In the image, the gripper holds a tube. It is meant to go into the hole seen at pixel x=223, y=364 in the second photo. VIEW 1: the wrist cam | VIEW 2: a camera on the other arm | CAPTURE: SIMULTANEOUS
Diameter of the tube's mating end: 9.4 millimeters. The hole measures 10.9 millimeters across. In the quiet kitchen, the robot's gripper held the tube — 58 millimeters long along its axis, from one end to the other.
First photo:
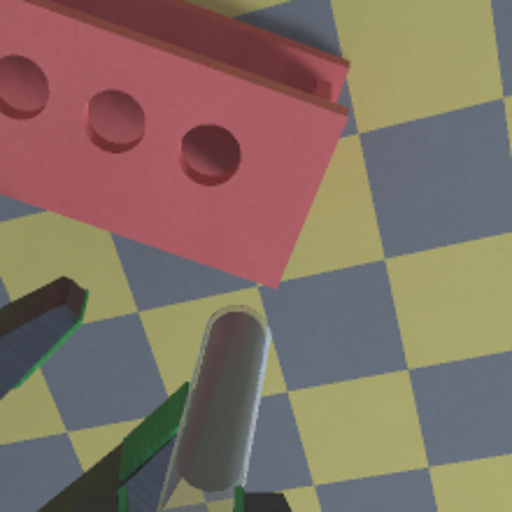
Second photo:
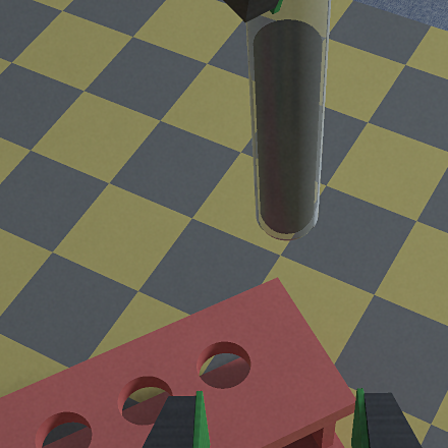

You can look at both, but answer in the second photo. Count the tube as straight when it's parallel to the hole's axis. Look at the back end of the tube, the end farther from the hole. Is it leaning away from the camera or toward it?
Toward it

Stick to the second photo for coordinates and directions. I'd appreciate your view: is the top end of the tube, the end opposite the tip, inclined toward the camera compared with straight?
Yes

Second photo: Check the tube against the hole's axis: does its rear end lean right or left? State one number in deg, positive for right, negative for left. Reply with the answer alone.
-0.2

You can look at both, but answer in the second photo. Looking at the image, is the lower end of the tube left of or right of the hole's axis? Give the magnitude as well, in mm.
right, 12.5 mm
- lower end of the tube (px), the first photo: (238, 330)
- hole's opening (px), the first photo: (209, 155)
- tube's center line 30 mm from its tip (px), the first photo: (210, 456)
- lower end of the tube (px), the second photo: (286, 217)
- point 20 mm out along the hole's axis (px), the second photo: (216, 308)
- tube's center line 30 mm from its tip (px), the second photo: (287, 57)
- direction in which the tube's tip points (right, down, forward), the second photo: [0.02, 0.44, 0.90]
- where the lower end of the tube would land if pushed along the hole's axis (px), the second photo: (286, 362)
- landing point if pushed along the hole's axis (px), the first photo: (260, 205)
